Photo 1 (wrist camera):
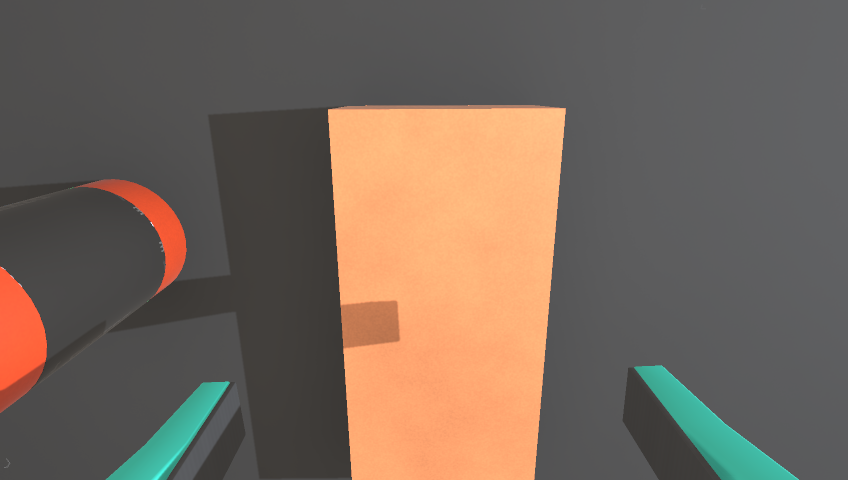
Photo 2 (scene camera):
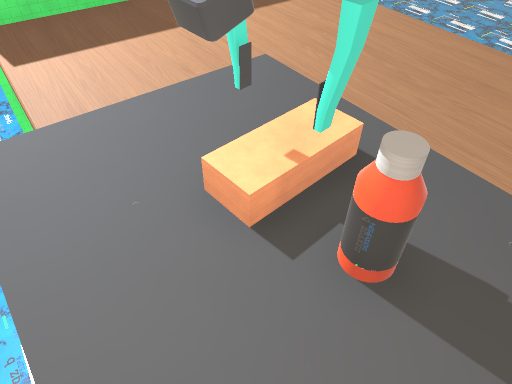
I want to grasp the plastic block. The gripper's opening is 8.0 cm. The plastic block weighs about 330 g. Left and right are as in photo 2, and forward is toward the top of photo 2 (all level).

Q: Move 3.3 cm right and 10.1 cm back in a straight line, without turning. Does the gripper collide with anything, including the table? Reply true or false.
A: true
